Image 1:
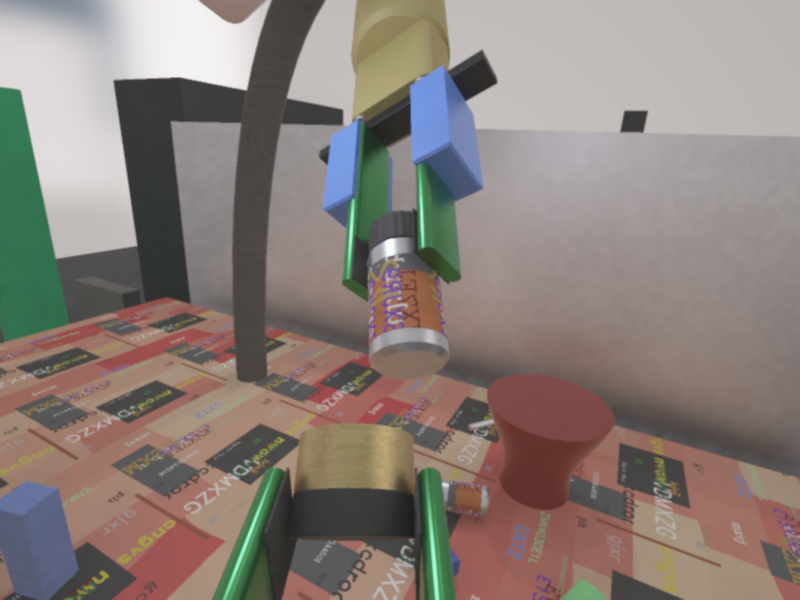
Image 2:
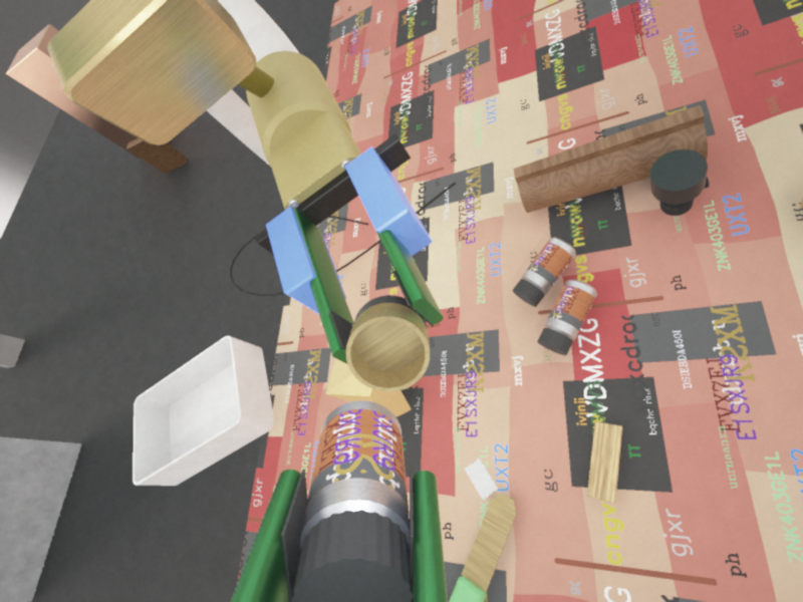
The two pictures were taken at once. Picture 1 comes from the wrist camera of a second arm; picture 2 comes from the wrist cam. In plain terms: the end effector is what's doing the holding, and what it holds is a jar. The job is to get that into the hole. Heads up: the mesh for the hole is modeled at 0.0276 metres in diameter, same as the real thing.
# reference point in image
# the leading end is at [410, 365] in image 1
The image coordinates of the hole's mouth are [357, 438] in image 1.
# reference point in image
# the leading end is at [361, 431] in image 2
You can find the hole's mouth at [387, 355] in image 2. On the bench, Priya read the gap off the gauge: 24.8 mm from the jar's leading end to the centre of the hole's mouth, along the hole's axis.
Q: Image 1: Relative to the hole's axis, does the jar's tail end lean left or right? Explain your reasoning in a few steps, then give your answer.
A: Leading end at [410, 365]
50 mm back along its center line: [401, 246]
If it were straight, that would be at [408, 242]
The difference has a component of 7.3 px left
At about 2.62 px/mm, that's 7.3 / 2.62 = 2.8 mm
Its tail end leans asin(2.8 / 50) = 3° that way, so its leading end points right
=> left

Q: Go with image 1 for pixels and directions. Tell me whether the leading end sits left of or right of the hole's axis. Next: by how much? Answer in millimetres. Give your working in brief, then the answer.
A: Leading end at [410, 365], hole at [357, 438]
Gap along the axis ≈ 24.8 mm
Pushed straight in, it lands at [411, 445]
Its miss has a component of 54.0 px right
Scale that way ≈ 3.54 px/mm
Offset = 54.0 / 3.54 = 15.3 mm
=> right, 15.3 mm

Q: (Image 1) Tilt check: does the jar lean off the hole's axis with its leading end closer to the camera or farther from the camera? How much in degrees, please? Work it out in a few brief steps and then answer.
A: Leading end at [410, 365]
50 mm back along its center line: [401, 246]
If it were straight, that would be at [408, 242]
The difference has a component of 3.2 px farther from the camera
At about 1.64 px/mm, that's 3.2 / 1.64 = 2.0 mm
Its tail end leans asin(2.0 / 50) = 2° that way, so its leading end points closer to the camera
=> closer, 2 deg

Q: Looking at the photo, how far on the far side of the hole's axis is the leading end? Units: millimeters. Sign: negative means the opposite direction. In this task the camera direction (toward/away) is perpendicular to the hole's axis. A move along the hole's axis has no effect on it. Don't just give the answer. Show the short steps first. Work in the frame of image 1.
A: Image 1: leading end at [410, 365], hole at [357, 438]
Image 2: leading end at [361, 431], hole at [387, 355]
Let g be the gap along the axis, d the offset away from image 1's camera, and s the offset to the right in image 1
s ≈ 15.2 mm
In image 1 it looks 22.5 mm out along the axis: 0.97 g - 0.23 d + 0.01 s = 22.5
In image 2 it looks 25.3 mm out along the axis: 0.45 g + 0.67 d + 0.59 s = 25.3
Solving: g = 24.9 mm, d = 7.7 mm
=> 7.7

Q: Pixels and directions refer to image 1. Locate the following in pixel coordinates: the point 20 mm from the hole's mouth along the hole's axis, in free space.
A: [360, 370]

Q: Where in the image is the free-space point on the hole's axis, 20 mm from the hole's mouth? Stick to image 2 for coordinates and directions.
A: [385, 383]

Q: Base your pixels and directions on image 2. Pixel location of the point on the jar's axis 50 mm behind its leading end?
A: [354, 572]

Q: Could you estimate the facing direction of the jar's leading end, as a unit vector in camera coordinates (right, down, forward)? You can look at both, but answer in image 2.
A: [-0.06, -0.33, 0.94]

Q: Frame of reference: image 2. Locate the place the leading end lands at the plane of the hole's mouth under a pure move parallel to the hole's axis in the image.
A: [368, 391]

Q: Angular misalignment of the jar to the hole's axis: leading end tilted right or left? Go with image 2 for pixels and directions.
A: left

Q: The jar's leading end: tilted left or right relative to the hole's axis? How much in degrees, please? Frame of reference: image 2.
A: left, 4 deg
